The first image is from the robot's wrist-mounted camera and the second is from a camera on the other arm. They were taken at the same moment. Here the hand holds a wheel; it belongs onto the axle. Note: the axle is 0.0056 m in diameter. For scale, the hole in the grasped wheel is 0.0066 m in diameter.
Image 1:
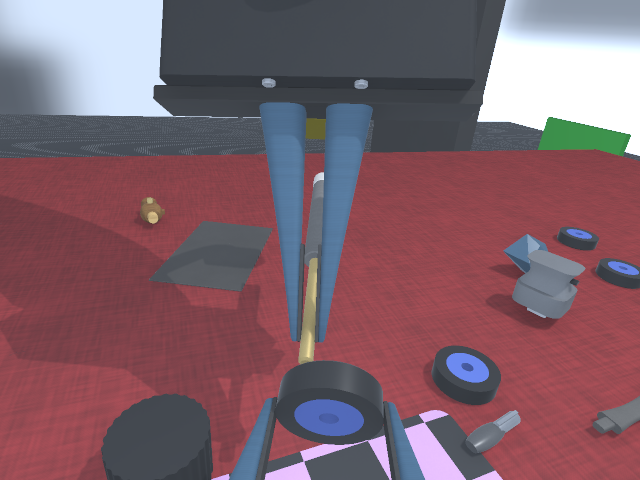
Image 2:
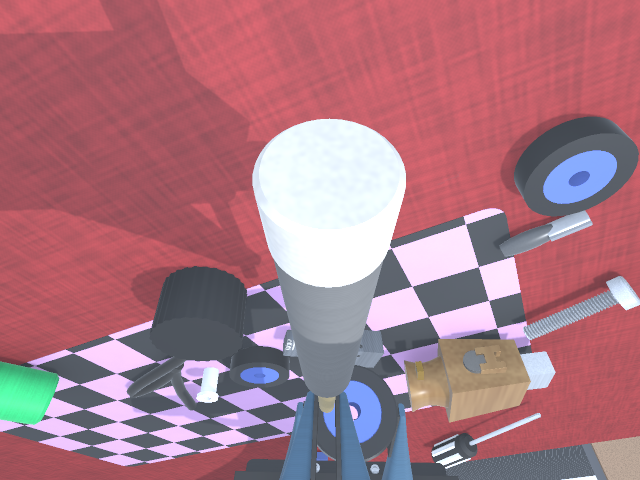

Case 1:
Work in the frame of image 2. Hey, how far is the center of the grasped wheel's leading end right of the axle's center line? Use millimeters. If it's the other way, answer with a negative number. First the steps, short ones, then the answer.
Leading end at [352, 410], axle at [326, 404]
Gap along the axis ≈ 10.5 mm
Pushed straight on, it lands at [354, 407]
Its miss has a component of 27.2 px right
Scale that way ≈ 2.77 px/mm
Offset = 27.2 / 2.77 = 9.8 mm
Answer: 9.8
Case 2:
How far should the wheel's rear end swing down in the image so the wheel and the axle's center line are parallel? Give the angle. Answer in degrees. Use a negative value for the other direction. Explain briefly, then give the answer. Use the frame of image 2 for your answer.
Leading end at [352, 410]
10 mm back along its center line: [349, 414]
If it were straight, that would be at [351, 414]
The difference has a component of 0.2 px down in the image
At about 2.68 px/mm, that's 0.2 / 2.68 = 0.1 mm
Its rear end leans asin(0.1 / 10) = 1° that way, so its leading end points up in the image
Answer: -1
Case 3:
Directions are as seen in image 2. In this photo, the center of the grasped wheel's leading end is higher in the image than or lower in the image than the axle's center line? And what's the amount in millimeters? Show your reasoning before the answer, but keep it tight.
Leading end at [352, 410], axle at [326, 404]
Gap along the axis ≈ 10.5 mm
Pushed straight on, it lands at [354, 407]
Its miss has a component of 2.5 px down in the image
Scale that way ≈ 2.97 px/mm
Offset = 2.5 / 2.97 = 0.8 mm
Answer: Lower, 0.8 mm
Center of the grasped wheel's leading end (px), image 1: [331, 389]
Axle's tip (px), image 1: [305, 363]
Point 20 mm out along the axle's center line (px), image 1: [300, 415]
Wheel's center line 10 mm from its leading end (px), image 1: [328, 417]
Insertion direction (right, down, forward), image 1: [0.06, -0.62, 0.78]
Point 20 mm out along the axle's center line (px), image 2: [326, 411]
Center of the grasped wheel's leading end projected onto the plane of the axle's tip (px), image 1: [332, 363]
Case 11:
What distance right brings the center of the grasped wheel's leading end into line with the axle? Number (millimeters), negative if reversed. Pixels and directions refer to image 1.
-9.8
